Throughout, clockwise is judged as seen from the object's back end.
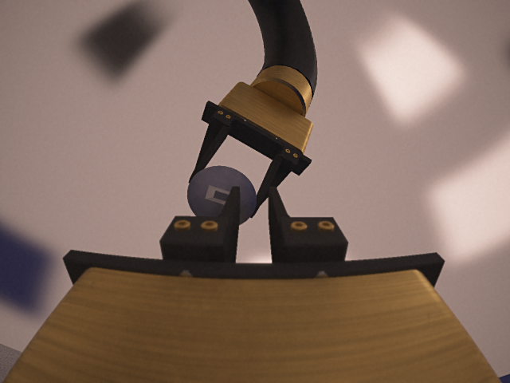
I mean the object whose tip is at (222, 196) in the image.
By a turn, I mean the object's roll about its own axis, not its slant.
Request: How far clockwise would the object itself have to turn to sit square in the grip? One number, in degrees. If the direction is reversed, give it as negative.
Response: -11
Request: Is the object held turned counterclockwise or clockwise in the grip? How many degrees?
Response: Clockwise, 11°
